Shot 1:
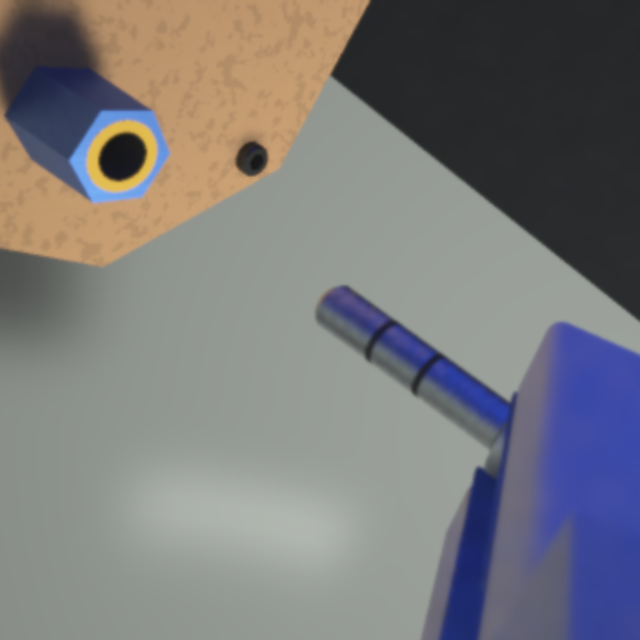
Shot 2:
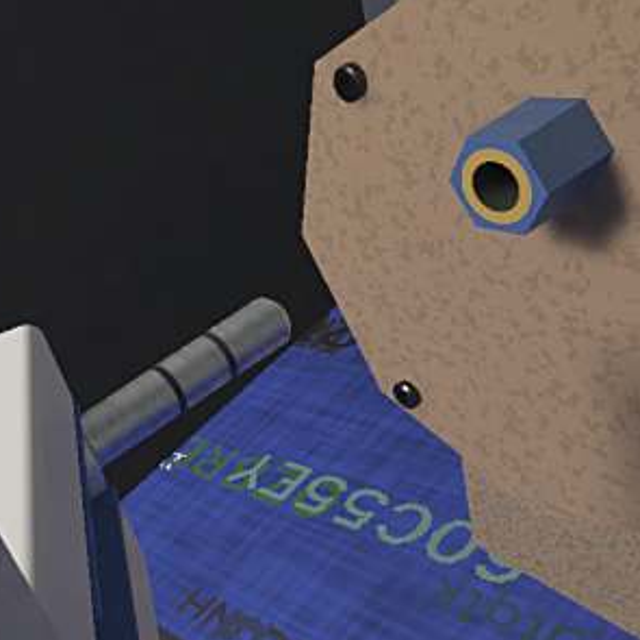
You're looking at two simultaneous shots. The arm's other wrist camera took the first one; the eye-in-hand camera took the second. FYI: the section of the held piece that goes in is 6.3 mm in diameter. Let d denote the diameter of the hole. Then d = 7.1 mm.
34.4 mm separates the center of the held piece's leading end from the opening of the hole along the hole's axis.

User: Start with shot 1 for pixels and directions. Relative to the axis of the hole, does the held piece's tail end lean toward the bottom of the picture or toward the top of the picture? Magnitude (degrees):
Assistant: 1° down
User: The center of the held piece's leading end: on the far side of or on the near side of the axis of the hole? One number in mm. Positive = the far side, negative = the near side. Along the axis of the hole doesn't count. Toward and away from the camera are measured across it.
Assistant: 1.1
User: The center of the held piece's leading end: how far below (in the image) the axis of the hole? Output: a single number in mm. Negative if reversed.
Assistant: 0.4
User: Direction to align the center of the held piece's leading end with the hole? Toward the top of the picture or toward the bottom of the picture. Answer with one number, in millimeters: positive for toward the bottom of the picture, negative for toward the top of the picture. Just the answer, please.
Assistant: -0.4
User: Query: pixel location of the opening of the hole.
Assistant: (122, 156)
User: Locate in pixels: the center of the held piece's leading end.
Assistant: (328, 302)
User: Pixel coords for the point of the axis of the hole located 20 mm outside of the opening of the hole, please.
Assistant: (239, 237)
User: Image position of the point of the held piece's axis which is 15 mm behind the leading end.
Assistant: (418, 367)
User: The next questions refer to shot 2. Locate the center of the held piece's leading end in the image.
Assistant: (277, 316)
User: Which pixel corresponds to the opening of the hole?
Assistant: (495, 186)
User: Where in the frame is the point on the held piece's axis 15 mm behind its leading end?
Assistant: (180, 381)
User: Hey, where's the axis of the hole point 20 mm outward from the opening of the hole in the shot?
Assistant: (374, 265)
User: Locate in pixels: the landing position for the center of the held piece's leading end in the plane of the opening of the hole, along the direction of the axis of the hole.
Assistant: (490, 179)
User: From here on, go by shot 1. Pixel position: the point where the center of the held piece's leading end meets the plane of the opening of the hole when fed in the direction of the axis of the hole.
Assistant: (126, 163)
